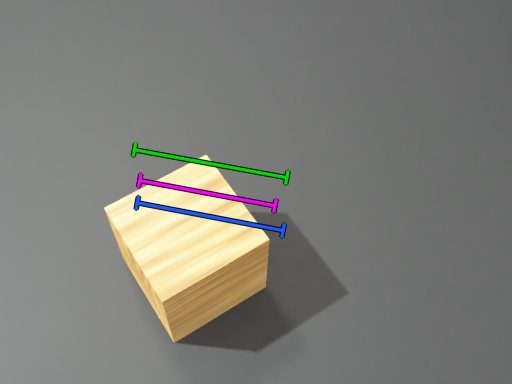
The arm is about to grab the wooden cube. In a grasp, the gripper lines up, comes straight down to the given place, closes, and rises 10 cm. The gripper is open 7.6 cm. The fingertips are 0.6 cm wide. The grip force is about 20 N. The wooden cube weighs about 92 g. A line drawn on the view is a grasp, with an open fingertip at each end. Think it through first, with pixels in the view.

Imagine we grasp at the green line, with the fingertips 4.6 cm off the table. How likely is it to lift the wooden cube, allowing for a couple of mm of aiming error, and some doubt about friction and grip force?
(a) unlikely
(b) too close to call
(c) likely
Open fingertips: [134, 149] and [286, 177]
Way in: clear.
The fingers overlap it by 0.8 cm from their tips.
They meet a corner or a slope.
That's too steep for friction to hold.
Answer: a
